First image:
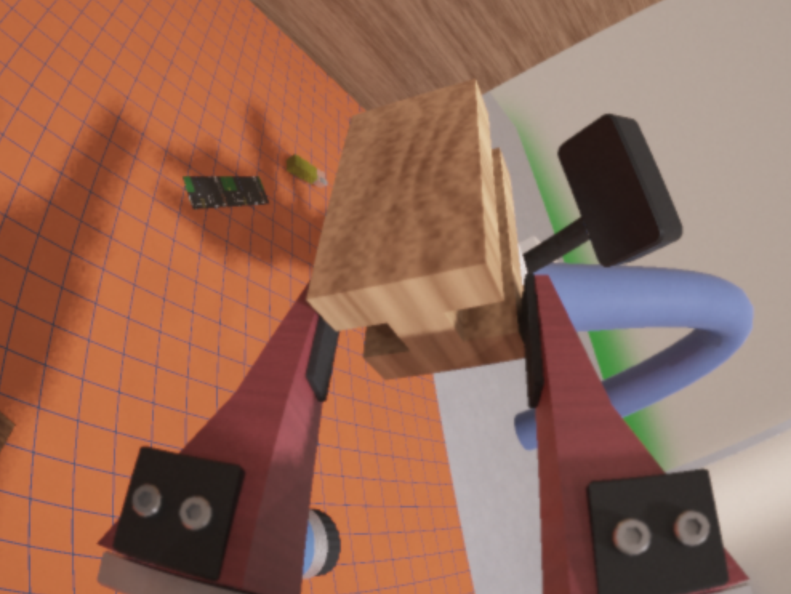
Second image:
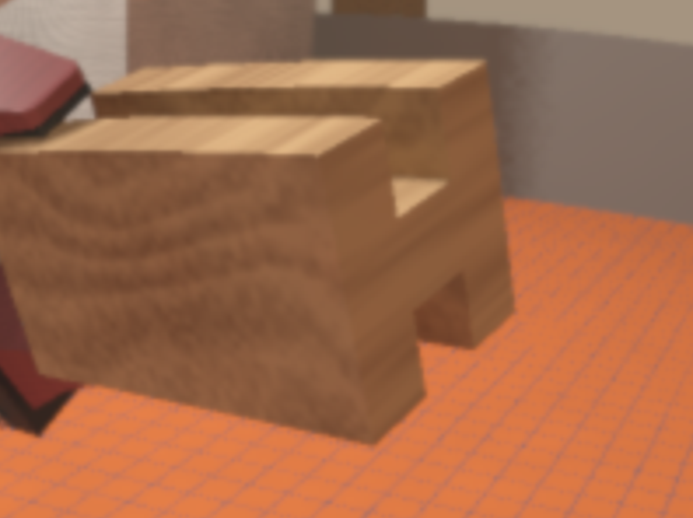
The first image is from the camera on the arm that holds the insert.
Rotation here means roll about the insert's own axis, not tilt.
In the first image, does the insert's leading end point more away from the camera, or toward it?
Away
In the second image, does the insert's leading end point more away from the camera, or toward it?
Toward
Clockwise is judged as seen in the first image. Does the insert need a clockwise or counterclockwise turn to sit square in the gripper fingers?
Clockwise
